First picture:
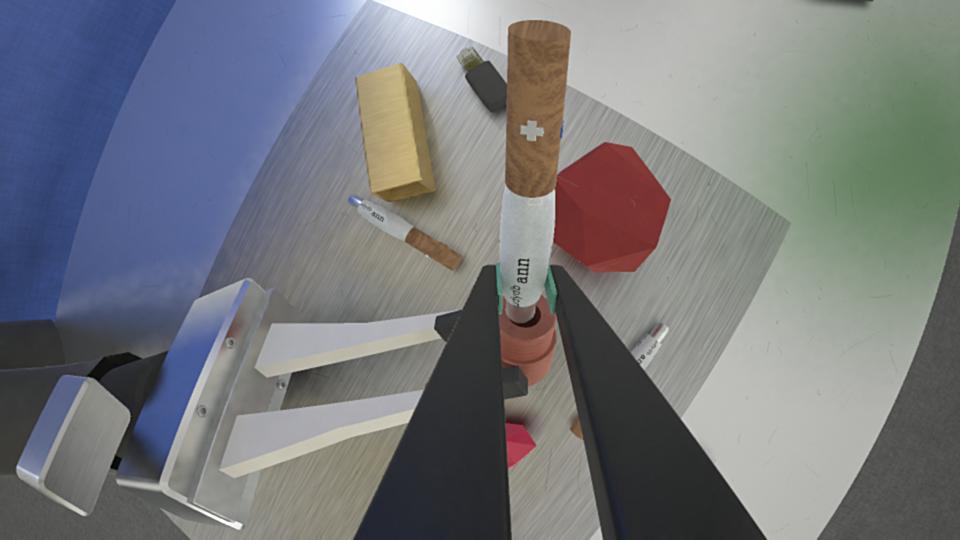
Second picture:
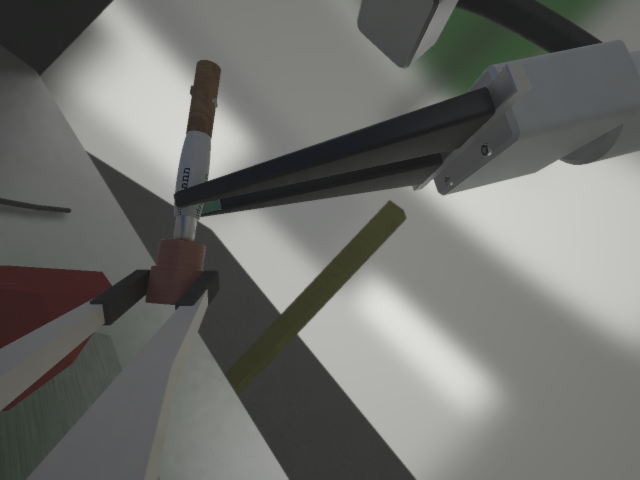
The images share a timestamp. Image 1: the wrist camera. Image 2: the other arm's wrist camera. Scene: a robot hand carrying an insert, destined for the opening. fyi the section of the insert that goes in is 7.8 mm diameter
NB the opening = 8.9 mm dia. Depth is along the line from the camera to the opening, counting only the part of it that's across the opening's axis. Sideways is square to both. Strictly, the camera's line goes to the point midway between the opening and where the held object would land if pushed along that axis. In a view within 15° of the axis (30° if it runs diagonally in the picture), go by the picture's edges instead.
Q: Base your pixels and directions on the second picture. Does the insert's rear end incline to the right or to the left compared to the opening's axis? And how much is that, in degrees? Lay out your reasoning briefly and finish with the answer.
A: Leading end at [183, 240]
50 mm back along its center line: [200, 123]
If it were straight, that would be at [201, 124]
The difference has a component of 1.3 px to the left
At about 2.55 px/mm, that's 1.3 / 2.55 = 0.5 mm
Its rear end leans asin(0.5 / 50) = 1° that way, so its leading end points to the right
=> Left, 1°
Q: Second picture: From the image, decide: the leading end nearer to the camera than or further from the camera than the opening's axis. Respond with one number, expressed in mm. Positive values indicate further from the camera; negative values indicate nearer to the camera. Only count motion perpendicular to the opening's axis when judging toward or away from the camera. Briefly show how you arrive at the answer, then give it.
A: The second picture: leading end at [183, 240], opening at [183, 243]
The first picture: leading end at [520, 313], opening at [524, 314]
Let g be the gap along the axis, d the offset away from the second picture's camera, and s the offset to the right in the second picture
s ≈ -0.1 mm
In the second picture it looks 1.1 mm out along the axis: 0.99 g - 0.15 d = 1.1
In the first picture it looks -1.3 mm across the axis (right is positive): 0.89 d + 0.45 s = -1.3
Solving: g = 0.9 mm, d = -1.4 mm
=> -1.4
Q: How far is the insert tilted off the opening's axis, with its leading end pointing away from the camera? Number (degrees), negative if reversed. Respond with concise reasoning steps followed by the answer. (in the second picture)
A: Leading end at [183, 240]
50 mm back along its center line: [200, 123]
If it were straight, that would be at [201, 124]
The difference has a component of 0.9 px nearer to the camera
At about 1.09 px/mm, that's 0.9 / 1.09 = 0.8 mm
Its rear end leans asin(0.8 / 50) = 1° that way, so its leading end points further from the camera
=> 1
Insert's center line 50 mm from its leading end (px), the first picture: [532, 158]
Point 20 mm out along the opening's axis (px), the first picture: [531, 265]
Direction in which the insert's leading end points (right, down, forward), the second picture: [-0.08, 0.98, -0.18]
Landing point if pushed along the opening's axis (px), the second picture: [183, 242]
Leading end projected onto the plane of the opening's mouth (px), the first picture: [519, 315]
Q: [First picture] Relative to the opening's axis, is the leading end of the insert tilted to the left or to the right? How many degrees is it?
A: Right, 1°
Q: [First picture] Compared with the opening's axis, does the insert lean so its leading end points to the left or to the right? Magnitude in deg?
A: Right, 1°
